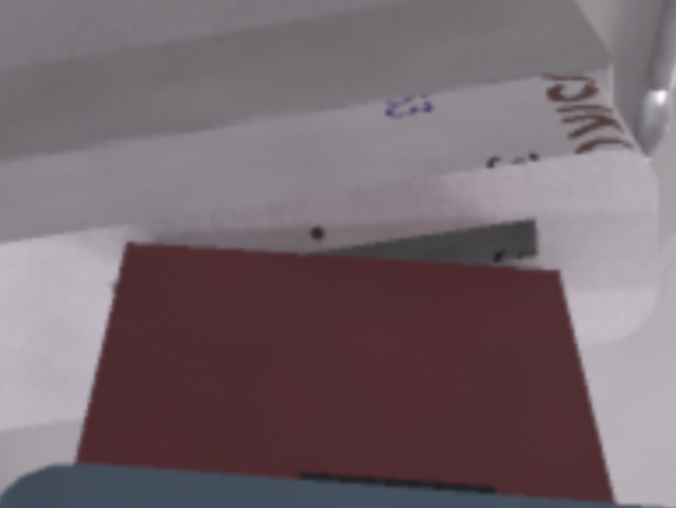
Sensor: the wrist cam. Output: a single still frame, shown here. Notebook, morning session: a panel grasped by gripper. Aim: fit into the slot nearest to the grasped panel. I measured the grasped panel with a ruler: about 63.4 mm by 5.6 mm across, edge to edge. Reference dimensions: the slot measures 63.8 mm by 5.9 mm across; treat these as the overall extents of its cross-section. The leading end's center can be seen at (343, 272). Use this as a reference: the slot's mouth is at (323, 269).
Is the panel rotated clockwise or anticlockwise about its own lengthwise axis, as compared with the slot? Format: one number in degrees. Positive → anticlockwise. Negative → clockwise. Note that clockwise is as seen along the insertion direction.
-12.4
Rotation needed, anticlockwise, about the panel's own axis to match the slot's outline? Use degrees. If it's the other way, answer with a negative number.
12.4
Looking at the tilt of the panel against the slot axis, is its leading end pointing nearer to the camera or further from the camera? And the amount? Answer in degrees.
5.5° nearer
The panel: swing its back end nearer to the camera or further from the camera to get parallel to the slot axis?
nearer
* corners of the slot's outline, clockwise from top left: (109, 282), (536, 218), (538, 255), (120, 318)
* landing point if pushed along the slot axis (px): (342, 265)
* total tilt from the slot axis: 5.8°
